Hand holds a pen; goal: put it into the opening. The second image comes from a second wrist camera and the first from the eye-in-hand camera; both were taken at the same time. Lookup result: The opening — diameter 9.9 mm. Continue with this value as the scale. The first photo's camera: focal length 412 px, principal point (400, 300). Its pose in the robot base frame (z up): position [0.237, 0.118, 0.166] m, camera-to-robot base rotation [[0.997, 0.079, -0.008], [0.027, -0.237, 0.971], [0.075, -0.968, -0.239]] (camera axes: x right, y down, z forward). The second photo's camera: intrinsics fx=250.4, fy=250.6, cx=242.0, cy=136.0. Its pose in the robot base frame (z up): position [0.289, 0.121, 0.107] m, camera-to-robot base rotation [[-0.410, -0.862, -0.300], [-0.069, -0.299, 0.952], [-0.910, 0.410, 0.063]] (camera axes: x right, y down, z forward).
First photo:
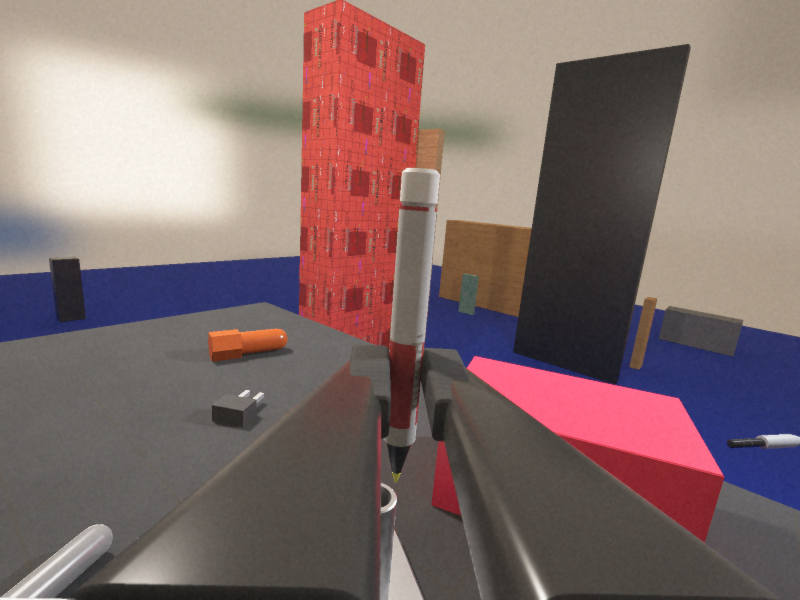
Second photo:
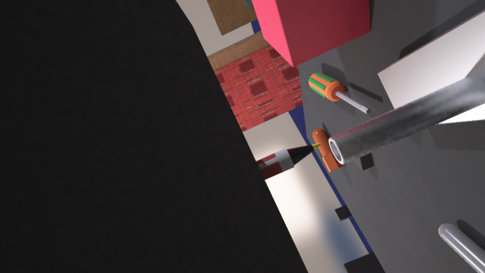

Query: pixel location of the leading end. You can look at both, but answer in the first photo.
(395, 481)
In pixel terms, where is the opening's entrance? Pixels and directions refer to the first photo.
(374, 496)
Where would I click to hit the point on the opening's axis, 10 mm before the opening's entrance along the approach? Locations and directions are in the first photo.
(376, 466)
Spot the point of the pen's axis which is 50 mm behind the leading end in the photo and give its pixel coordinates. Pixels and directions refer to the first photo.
(408, 320)
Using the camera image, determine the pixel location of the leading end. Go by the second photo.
(320, 144)
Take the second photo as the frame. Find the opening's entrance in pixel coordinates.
(335, 151)
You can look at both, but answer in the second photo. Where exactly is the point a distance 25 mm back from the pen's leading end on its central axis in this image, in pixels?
(268, 166)
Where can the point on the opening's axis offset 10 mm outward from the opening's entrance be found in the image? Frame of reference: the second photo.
(314, 160)
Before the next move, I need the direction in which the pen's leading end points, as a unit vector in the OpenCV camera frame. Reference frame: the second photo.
[0.91, -0.41, -0.06]
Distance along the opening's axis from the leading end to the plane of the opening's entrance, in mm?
4.9 mm
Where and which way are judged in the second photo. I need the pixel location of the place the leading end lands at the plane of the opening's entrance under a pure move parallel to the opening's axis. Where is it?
(330, 139)
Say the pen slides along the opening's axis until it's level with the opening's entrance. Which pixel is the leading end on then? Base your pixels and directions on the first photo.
(394, 495)
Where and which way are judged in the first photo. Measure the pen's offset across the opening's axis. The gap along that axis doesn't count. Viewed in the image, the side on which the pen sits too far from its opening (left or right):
Right
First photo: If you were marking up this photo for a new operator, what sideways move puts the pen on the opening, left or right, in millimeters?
Left, 5.8 mm
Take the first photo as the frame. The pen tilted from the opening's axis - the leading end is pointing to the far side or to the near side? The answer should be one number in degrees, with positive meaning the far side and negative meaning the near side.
0
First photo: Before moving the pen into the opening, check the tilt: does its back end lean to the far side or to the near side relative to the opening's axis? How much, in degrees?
0°
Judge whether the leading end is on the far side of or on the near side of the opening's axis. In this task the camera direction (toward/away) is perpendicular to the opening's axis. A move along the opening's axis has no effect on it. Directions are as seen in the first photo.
Far side
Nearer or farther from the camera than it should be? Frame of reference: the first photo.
farther
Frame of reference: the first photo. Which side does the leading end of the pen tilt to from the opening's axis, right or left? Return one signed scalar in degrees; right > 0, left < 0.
0
